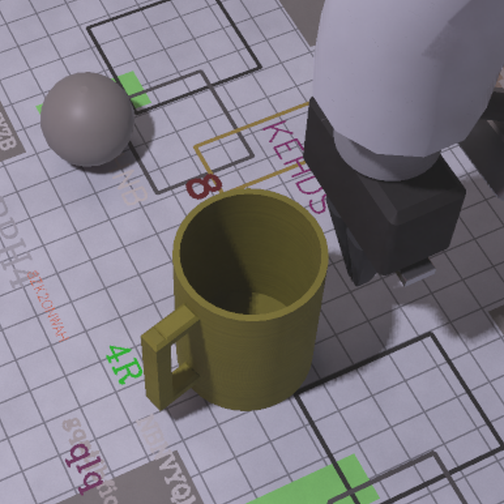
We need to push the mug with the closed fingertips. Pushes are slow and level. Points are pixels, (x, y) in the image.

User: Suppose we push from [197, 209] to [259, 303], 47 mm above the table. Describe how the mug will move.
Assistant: It slides, and turns clockwise by about 15° (seen from above).
